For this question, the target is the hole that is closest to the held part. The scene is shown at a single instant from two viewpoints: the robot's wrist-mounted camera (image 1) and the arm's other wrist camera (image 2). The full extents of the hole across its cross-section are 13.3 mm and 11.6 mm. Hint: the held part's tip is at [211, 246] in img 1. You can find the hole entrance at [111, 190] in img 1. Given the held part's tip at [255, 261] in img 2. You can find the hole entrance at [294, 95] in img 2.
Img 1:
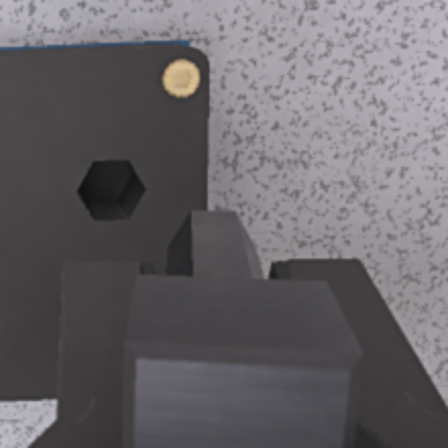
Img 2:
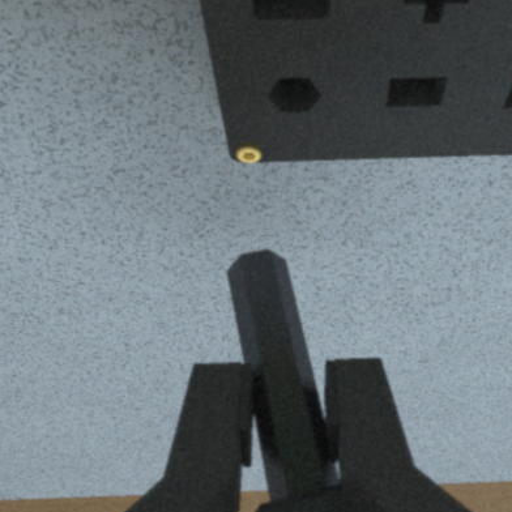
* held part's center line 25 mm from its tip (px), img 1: [217, 297]
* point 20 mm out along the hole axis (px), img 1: [125, 212]
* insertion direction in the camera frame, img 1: [-0.01, -0.28, 0.96]
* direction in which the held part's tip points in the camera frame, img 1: [0.18, -0.28, 0.94]
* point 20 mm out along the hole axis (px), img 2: [297, 163]
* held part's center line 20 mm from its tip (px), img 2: [275, 353]
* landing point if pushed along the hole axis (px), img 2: [256, 96]
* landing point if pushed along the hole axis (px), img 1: [159, 189]
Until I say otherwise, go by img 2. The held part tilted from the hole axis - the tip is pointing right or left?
left
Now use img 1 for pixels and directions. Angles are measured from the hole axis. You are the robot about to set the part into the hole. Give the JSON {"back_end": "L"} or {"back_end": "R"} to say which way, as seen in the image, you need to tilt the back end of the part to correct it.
{"back_end": "R"}
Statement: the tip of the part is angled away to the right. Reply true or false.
true
